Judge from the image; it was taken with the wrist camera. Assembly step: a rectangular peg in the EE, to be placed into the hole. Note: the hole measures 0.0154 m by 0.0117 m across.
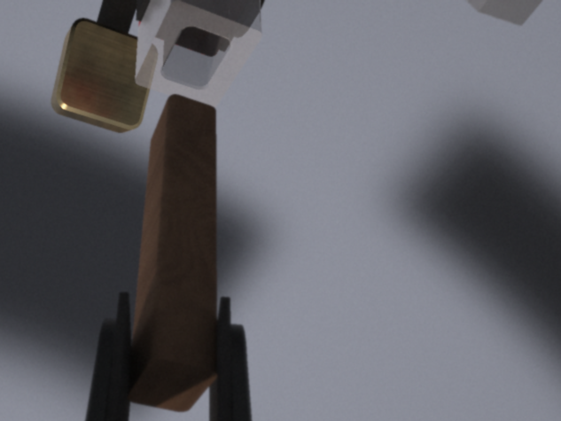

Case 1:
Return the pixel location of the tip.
x=182, y=127
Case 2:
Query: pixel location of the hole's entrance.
x=195, y=59
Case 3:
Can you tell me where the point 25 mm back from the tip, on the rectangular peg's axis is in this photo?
x=178, y=212
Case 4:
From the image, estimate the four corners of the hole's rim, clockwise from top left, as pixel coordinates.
x=185, y=24, x=234, y=42, x=204, y=90, x=159, y=75
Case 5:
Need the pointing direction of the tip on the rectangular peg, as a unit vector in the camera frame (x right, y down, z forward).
[0.04, -0.81, 0.58]
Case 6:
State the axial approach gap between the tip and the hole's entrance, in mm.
22.2 mm
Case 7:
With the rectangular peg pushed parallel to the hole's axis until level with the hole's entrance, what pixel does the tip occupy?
x=184, y=50
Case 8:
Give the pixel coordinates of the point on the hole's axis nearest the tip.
x=194, y=135
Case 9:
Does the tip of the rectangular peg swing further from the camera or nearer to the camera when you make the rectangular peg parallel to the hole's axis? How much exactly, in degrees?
Nearer, 11°
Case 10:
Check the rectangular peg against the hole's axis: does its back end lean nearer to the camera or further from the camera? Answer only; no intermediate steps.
Nearer
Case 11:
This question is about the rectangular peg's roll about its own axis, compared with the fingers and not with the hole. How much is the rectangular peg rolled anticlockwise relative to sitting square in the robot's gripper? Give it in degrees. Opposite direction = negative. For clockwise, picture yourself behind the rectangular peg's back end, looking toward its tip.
-18
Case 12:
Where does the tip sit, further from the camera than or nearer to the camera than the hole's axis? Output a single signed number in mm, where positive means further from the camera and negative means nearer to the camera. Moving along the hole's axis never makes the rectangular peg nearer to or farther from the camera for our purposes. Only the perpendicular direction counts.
-2.5
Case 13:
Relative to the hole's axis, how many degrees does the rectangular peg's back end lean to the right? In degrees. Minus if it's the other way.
-1
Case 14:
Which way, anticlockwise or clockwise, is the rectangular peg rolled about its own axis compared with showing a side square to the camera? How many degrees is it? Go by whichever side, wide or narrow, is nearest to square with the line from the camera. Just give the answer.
Clockwise, 18°
